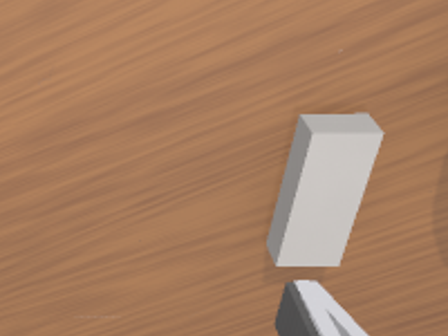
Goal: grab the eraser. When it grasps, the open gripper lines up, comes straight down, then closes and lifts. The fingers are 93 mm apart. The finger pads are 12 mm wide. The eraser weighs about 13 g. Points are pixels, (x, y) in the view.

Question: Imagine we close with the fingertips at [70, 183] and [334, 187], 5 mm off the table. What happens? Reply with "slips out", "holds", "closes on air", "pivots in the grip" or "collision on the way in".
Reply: collision on the way in
